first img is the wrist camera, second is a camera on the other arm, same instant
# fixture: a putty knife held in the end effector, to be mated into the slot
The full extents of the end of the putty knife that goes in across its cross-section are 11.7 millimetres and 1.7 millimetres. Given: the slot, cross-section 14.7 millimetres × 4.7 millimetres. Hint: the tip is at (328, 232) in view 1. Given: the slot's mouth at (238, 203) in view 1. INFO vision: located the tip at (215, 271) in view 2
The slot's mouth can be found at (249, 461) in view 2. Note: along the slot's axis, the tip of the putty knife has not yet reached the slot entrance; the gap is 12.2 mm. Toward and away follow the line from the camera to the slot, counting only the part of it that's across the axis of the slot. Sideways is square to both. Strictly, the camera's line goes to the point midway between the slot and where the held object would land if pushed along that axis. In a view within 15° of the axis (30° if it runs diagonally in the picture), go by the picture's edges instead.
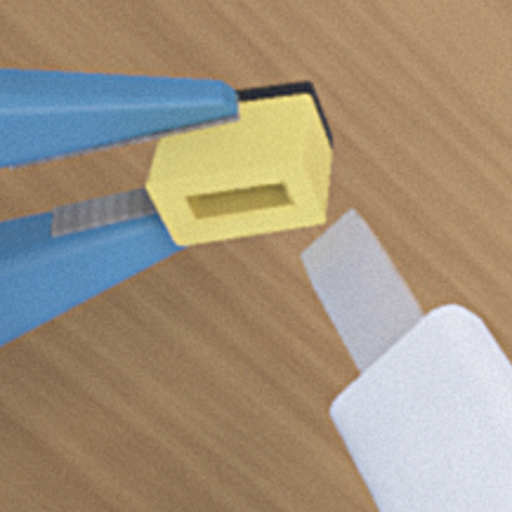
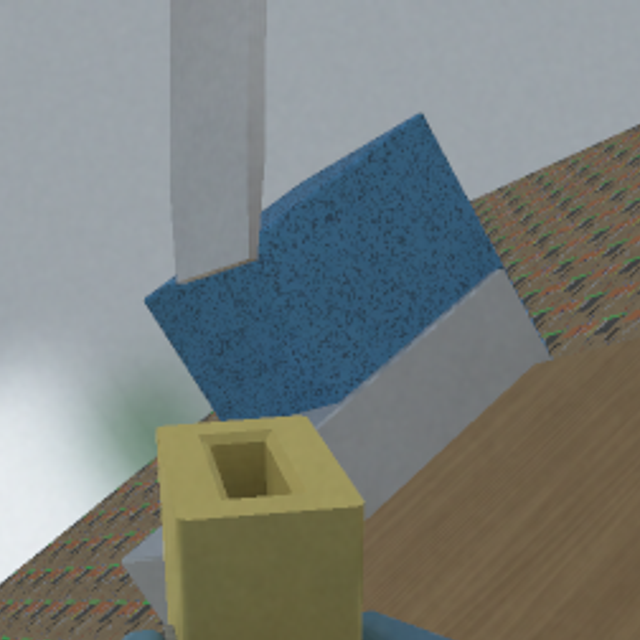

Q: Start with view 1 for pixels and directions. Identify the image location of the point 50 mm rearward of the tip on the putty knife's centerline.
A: (455, 448)
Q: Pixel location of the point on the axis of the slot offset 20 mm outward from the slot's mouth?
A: (223, 284)
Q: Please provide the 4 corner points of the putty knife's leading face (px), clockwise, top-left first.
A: (300, 254), (351, 207), (355, 210), (304, 257)
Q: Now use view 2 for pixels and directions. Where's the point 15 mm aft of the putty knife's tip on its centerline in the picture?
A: (215, 88)
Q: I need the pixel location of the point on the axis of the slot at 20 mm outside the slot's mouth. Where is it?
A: (241, 188)
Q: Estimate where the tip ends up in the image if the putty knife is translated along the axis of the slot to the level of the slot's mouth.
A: (220, 412)
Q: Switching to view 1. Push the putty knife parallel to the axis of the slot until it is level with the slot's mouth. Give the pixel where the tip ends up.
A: (332, 186)
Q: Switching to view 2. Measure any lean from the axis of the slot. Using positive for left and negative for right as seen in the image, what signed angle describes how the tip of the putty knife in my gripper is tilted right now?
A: 2.2°
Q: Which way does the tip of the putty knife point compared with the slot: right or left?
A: Left
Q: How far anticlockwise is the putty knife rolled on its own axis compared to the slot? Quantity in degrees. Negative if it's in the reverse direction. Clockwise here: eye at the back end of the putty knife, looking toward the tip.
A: 28.3
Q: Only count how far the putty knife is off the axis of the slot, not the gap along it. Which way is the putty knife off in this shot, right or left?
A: It's off to the left.
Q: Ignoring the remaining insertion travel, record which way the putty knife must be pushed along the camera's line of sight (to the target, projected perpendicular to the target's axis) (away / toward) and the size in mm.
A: Toward, 14.4 mm
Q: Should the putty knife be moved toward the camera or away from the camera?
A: toward the camera
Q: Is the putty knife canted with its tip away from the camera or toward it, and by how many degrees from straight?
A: Tip toward the camera, 21.0°
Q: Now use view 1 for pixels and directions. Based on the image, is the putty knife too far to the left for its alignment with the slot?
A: No
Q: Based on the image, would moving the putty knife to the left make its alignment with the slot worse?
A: No
